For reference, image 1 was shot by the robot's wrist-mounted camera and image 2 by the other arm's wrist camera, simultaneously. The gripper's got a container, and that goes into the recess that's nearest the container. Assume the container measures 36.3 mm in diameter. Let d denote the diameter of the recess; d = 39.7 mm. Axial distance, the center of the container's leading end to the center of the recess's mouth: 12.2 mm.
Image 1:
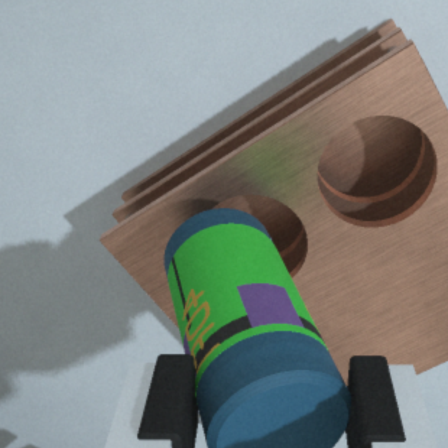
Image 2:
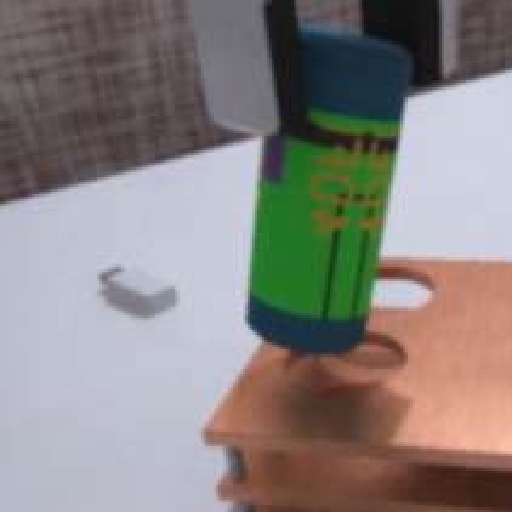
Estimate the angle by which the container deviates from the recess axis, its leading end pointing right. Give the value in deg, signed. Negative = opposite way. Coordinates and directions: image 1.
-16

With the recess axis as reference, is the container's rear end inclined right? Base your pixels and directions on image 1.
yes

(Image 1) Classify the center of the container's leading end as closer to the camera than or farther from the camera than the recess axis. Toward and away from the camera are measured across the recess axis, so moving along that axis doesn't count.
closer

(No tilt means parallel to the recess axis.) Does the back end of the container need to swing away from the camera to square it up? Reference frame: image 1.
No

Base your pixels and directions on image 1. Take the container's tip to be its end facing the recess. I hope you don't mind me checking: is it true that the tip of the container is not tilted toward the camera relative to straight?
No

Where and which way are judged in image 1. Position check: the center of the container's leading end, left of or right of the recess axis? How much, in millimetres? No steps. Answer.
left, 11.6 mm
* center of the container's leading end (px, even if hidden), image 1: [217, 252]
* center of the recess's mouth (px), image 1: [252, 245]
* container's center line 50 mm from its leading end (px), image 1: [254, 352]
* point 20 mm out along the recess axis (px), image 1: [250, 275]
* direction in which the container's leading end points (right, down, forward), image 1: [-0.27, -0.56, 0.78]
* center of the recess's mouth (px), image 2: [345, 360]
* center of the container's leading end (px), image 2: [305, 333]
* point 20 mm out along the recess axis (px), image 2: [338, 300]
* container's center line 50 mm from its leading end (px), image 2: [328, 157]
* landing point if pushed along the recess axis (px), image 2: [310, 369]
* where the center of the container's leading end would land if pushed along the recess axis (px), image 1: [220, 235]
